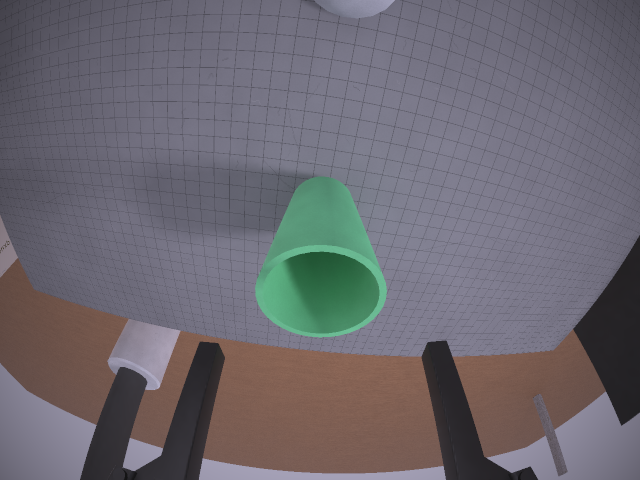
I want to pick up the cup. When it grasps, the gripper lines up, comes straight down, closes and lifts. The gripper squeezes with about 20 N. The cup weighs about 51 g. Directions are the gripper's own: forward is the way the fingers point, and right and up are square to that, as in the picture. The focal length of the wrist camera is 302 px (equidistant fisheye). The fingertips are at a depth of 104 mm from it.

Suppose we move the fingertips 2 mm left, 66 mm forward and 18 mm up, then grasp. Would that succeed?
No

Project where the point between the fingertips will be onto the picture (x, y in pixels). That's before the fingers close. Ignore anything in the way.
(318, 218)

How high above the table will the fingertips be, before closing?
66 mm

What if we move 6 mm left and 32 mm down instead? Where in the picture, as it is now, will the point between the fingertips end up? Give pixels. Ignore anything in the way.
(310, 392)

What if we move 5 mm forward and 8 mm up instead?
(322, 329)

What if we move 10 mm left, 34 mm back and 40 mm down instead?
(299, 468)

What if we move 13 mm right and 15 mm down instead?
(356, 374)
